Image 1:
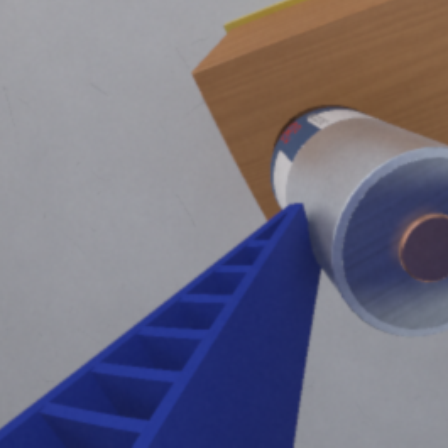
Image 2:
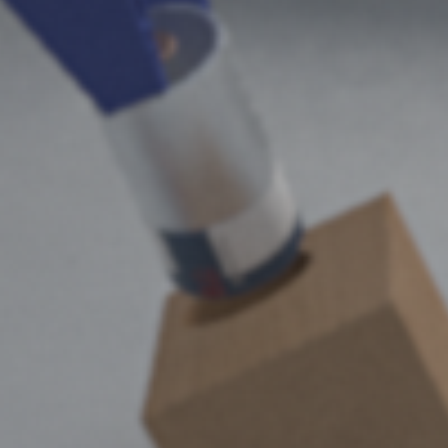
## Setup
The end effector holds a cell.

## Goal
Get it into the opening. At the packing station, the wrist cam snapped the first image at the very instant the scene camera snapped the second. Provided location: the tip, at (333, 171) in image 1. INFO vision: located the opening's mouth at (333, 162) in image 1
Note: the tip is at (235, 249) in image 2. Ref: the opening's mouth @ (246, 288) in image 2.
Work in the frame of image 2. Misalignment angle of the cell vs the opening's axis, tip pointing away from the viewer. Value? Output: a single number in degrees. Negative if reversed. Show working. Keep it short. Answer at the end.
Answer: If it were straight, the cell would be seen about 75° from end-on
It's seen about 51° from end-on
Its back end leans 75 - 51 = 24° toward the viewer, so its tip points away from the viewer
=> 24
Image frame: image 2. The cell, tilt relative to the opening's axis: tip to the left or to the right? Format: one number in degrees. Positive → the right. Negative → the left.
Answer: -3
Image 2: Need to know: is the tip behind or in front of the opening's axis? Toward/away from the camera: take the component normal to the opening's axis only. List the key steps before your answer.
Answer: Image 2: tip at (235, 249), opening at (246, 288)
Image 1: tip at (333, 171), opening at (333, 162)
Let g be the gap along the axis, d the offset away from image 2's camera, and s the offset to the right in image 2
s ≈ 1.9 mm
In image 2 it looks 9.3 mm out along the axis: 0.96 g + 0.27 d = 9.3
In image 1 it looks 0.3 mm across the axis (right is positive): -0.75 d - 0.66 s = 0.3
Solving: g = 10.3 mm, d = -2.1 mm
=> In front
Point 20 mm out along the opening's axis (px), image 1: (328, 200)
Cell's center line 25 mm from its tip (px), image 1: (363, 194)
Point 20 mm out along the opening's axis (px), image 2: (208, 214)
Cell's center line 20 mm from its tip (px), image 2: (208, 186)
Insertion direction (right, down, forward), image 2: [0.40, 0.88, 0.24]
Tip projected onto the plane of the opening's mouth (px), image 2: (255, 286)
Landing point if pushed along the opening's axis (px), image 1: (336, 153)
